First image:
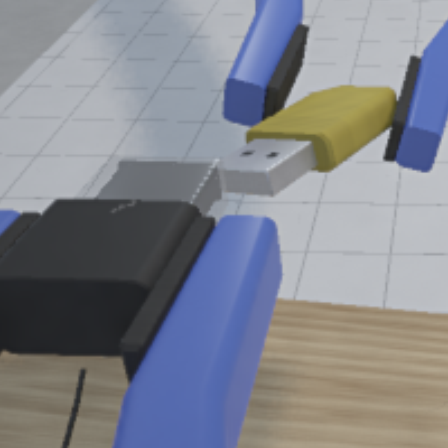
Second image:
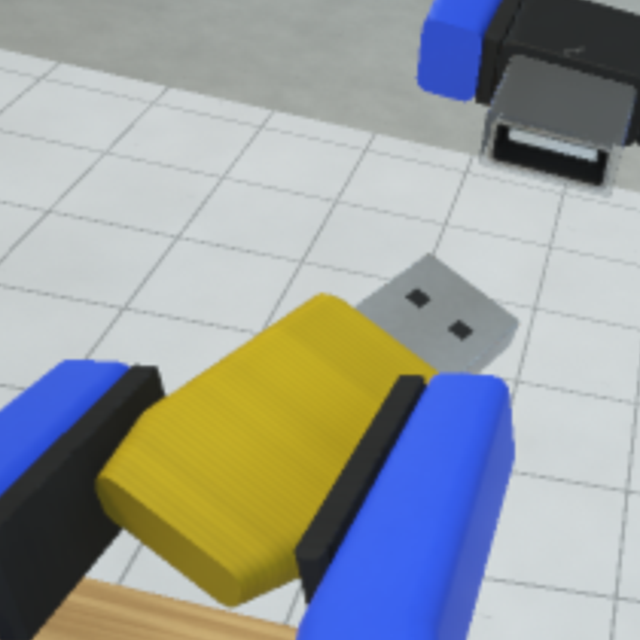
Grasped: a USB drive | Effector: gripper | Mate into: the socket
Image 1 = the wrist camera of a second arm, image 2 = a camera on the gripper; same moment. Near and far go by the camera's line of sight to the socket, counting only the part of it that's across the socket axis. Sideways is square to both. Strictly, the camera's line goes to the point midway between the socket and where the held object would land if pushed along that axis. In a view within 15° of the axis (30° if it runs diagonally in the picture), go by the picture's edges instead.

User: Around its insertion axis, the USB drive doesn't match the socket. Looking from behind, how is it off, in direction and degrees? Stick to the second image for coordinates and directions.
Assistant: Clockwise by 10°
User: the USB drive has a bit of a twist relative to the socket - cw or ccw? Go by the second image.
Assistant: cw
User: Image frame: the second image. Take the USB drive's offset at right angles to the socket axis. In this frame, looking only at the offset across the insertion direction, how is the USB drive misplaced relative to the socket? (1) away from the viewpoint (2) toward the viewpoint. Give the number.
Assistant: 1
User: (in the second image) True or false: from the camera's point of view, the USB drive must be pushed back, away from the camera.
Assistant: False
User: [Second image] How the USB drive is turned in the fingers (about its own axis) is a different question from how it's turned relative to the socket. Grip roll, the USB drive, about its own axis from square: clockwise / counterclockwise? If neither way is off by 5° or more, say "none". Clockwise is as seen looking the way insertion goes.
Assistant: clockwise
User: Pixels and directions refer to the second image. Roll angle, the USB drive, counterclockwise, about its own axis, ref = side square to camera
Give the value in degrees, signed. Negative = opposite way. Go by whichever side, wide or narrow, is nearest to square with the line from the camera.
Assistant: 19
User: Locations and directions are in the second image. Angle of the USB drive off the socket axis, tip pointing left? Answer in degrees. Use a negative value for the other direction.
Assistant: -24
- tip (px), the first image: (240, 182)
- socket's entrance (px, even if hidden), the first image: (170, 180)
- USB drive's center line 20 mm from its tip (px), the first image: (314, 133)
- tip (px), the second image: (470, 298)
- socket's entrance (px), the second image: (550, 155)
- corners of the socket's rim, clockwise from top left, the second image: (497, 122), (610, 152), (601, 187), (491, 158)
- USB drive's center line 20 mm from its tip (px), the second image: (329, 412)
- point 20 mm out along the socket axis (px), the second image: (512, 267)
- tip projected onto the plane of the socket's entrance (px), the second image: (503, 211)
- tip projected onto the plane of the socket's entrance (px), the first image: (208, 238)
